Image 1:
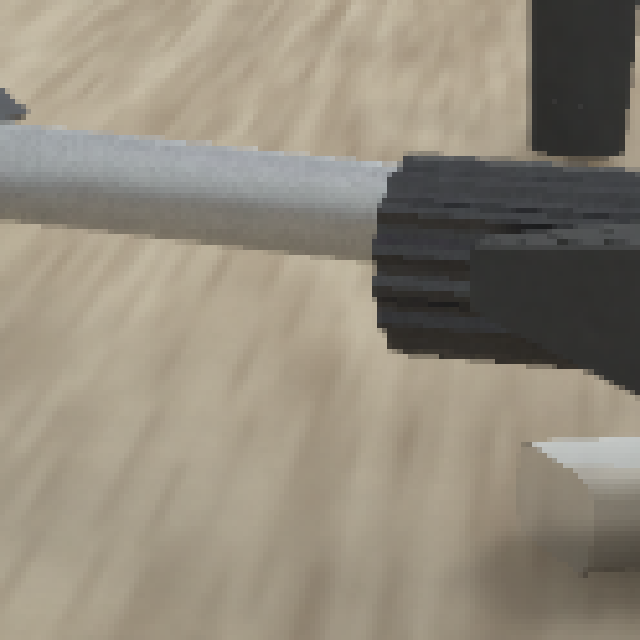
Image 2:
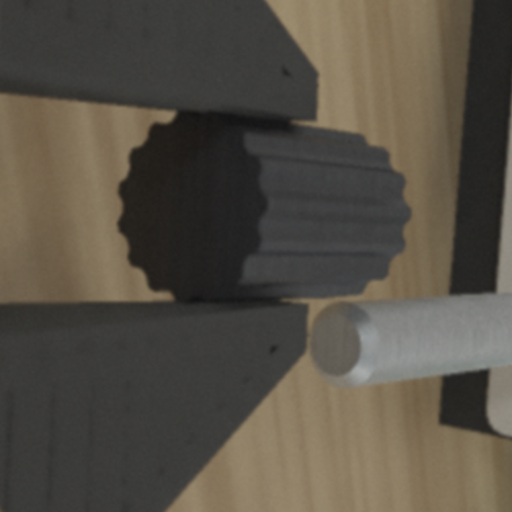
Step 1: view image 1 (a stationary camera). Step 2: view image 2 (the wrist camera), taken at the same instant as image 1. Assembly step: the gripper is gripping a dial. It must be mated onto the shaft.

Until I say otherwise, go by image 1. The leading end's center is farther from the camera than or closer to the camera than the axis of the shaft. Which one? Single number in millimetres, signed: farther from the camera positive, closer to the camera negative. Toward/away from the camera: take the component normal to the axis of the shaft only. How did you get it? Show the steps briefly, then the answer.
Image 1: leading end at (408, 253), shaft at (455, 221)
Image 2: leading end at (338, 214), shaft at (335, 345)
Let g be the gap along the axis, d the offset away from image 1's camera, and s the offset downward in image 1
s ≈ 3.0 mm
In image 1 it looks -3.5 mm out along the axis: 0.94 g + 0.34 d = -3.5
In image 2 it looks -12.3 mm across the axis (down is positive): 0.91 d - 0.41 s = -12.3
Solving: g = 0.7 mm, d = -12.2 mm
Answer: -12.2
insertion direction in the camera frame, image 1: [-0.95, -0.14, 0.29]
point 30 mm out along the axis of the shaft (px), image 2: (113, 366)
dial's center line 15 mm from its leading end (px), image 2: (243, 209)
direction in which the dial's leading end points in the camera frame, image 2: [0.60, 0.02, 0.80]
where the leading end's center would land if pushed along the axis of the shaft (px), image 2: (342, 214)
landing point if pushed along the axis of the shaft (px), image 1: (400, 252)

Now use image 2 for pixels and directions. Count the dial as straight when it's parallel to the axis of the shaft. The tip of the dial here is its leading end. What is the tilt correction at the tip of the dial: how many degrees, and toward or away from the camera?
2° toward the camera

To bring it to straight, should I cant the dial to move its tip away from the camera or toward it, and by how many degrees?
Tip toward the camera, 2°
